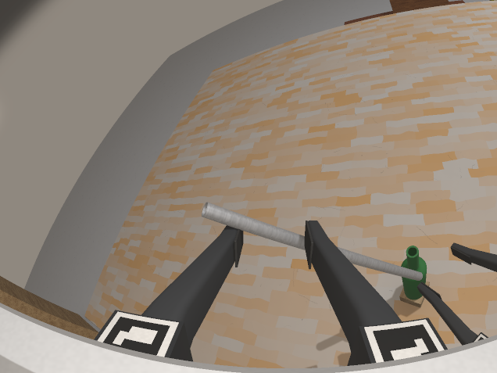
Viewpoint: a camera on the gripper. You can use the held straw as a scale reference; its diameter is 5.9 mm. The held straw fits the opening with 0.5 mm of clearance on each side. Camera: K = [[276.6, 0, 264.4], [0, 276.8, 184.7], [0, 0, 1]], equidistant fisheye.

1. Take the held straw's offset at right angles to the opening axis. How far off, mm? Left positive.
-4.1 mm

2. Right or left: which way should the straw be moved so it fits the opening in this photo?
left

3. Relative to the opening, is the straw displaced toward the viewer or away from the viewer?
Toward the viewer

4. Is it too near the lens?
Yes

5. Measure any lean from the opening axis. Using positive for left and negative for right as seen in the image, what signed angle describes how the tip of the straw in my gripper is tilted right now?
-29°
